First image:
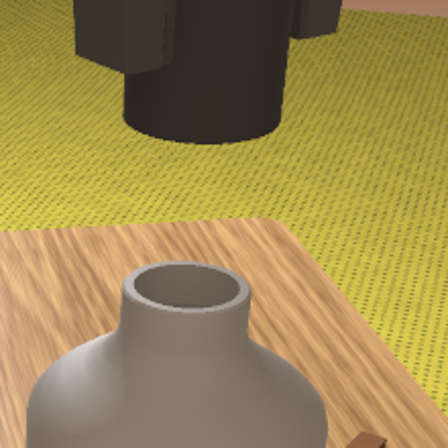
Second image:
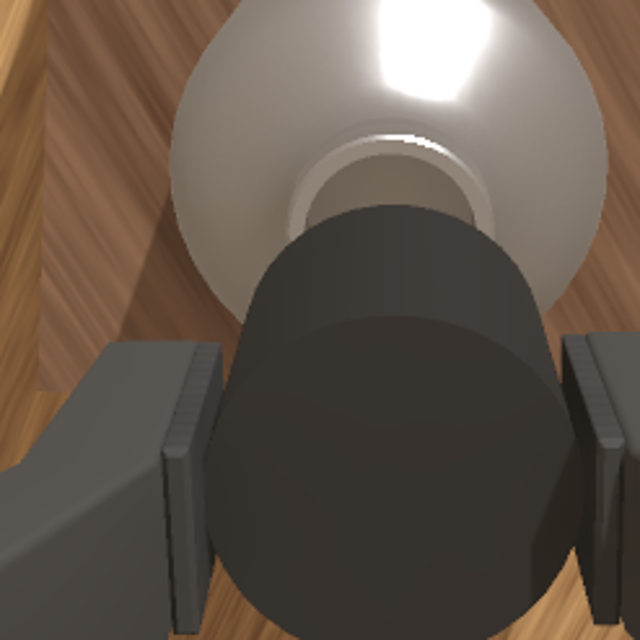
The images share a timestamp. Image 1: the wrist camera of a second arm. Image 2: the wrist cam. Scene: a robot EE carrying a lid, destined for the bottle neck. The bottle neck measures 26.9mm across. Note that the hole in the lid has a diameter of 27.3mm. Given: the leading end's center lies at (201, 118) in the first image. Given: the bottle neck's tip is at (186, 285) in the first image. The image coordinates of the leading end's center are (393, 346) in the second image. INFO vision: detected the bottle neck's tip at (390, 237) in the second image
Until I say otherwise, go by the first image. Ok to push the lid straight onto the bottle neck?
Yes. It's lined up and straight, so slide it straight on.
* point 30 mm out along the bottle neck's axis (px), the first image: (198, 142)
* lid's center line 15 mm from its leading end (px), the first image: (207, 38)
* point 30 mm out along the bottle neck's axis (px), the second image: (392, 328)
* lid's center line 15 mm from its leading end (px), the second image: (393, 413)
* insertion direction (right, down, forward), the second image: [-0.01, -0.22, 0.97]
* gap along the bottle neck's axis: 35 mm
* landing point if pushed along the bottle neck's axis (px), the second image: (390, 237)
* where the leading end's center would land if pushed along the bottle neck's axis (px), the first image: (186, 285)
